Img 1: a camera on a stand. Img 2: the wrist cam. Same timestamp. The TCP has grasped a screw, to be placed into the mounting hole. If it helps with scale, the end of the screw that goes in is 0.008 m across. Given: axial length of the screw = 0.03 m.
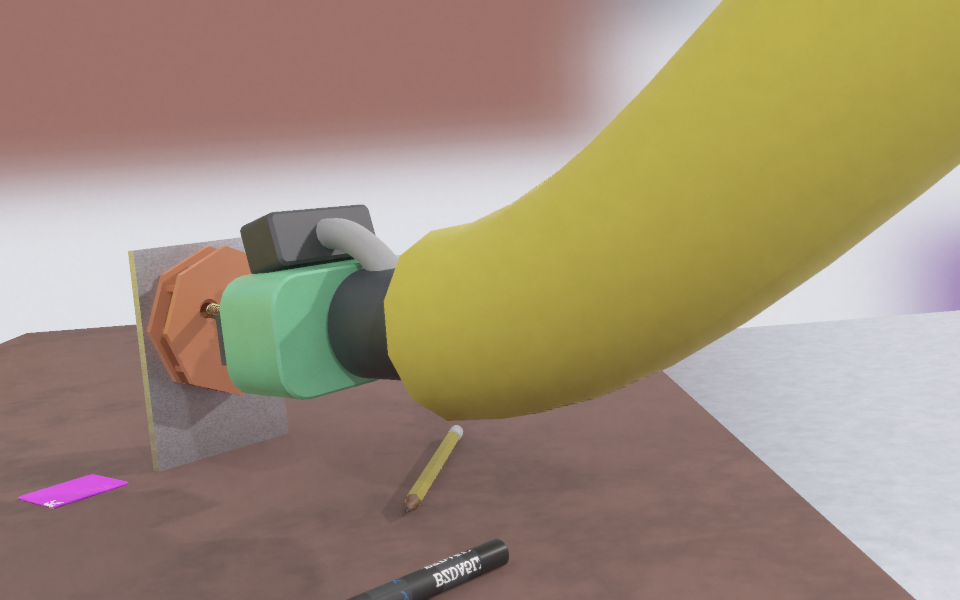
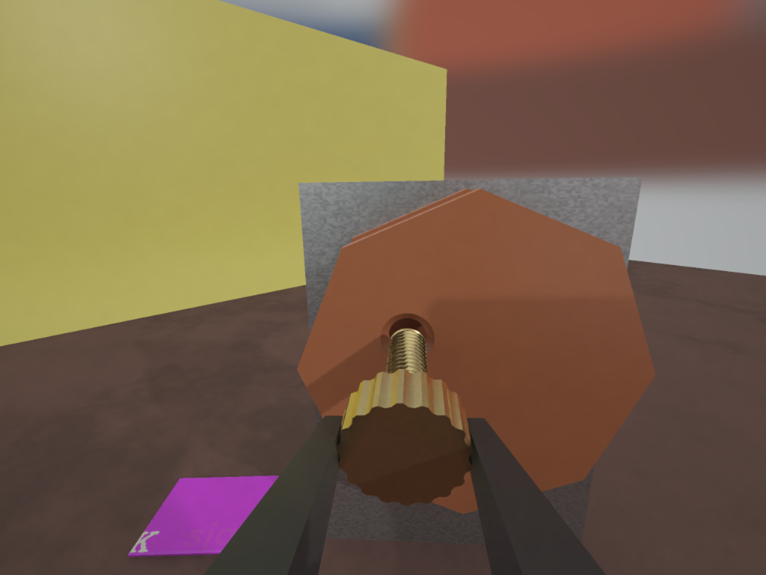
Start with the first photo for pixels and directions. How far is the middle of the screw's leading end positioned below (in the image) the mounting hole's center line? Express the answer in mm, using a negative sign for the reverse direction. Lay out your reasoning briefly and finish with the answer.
Tip at (212, 310), mounting hole at (209, 310)
Gap along the axis ≈ 2.6 mm
Pushed straight in, it lands at (209, 310)
Its miss has a component of 0.2 px up in the image
Scale that way ≈ 1.93 px/mm
Offset = 0.2 / 1.93 = 0.1 mm
Final answer: -0.1
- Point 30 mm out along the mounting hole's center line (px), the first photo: (243, 312)
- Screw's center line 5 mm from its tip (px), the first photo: (217, 312)
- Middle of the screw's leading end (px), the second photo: (407, 343)
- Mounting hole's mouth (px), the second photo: (407, 338)
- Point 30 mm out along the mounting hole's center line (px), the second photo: (408, 422)
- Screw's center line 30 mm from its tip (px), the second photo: (403, 456)
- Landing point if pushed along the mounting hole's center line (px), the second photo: (407, 338)
